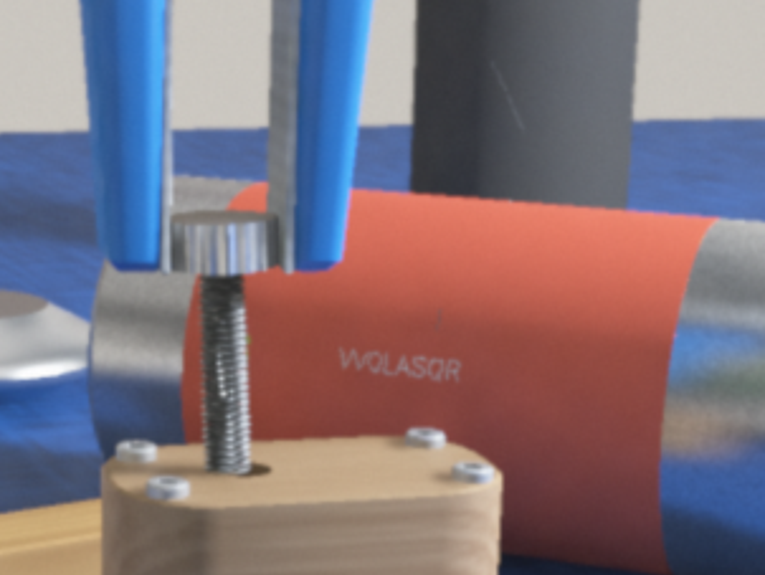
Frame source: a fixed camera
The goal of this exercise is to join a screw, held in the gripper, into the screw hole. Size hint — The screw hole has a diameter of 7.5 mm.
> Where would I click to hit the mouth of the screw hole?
[242, 469]

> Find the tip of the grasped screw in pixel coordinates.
[227, 469]

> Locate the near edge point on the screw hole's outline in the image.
[242, 477]

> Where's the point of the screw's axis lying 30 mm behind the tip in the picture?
[220, 232]

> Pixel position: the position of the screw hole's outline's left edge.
[212, 468]

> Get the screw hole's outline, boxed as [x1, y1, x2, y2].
[212, 461, 271, 477]

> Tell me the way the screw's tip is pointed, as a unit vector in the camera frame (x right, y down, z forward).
[0.02, 0.97, 0.23]

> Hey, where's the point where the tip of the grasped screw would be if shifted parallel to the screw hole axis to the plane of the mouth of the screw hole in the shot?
[227, 472]

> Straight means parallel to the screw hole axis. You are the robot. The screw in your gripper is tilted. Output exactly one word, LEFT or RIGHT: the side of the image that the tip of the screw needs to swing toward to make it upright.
LEFT

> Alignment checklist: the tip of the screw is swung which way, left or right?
right

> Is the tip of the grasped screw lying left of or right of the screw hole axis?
left

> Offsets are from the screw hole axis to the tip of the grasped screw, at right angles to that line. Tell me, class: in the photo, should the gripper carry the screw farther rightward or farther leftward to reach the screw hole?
It should carry it farther rightward.

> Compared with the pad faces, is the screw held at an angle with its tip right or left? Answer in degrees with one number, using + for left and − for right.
-3
